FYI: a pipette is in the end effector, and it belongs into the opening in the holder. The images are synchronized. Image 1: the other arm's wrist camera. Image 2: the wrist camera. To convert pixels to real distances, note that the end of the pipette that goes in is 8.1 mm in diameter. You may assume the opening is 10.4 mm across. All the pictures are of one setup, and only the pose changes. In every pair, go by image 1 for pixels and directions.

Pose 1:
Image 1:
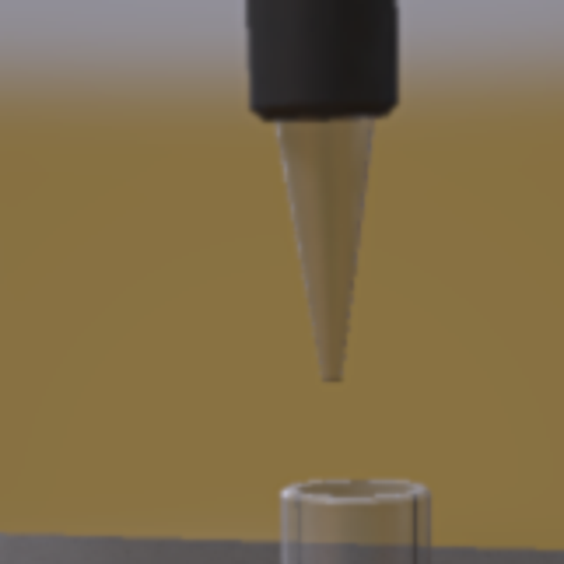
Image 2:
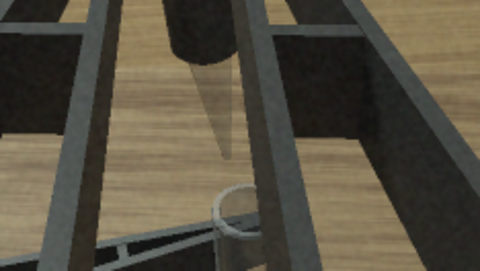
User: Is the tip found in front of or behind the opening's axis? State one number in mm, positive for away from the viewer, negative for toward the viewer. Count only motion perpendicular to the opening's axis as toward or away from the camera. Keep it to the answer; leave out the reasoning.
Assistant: -2.6

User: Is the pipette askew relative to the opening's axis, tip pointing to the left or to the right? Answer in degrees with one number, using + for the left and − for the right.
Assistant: -1

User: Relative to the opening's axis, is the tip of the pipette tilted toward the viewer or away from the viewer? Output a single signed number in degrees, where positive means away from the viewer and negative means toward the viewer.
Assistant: 5
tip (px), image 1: [332, 380]
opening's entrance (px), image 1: [356, 488]
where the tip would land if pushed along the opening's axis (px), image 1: [333, 493]

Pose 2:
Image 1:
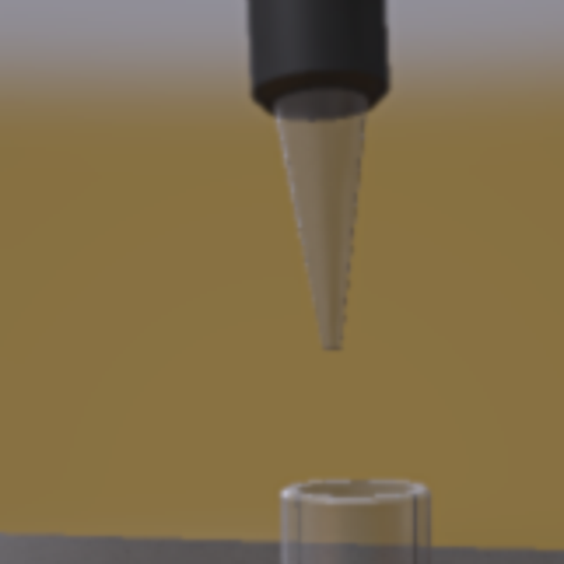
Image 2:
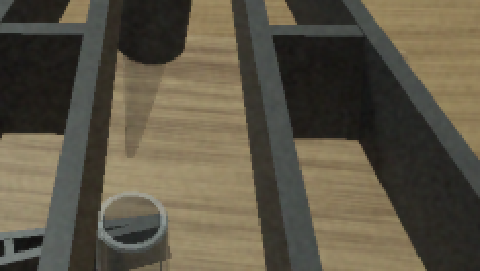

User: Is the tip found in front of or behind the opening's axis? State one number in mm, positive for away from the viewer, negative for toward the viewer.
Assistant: 0.4

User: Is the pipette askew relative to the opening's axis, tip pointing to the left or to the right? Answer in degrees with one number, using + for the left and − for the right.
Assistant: -2

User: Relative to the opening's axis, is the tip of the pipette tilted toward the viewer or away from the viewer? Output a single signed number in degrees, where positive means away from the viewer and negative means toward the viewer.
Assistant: -10
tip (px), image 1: [332, 349]
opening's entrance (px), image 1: [356, 488]
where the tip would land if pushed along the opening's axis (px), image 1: [333, 488]
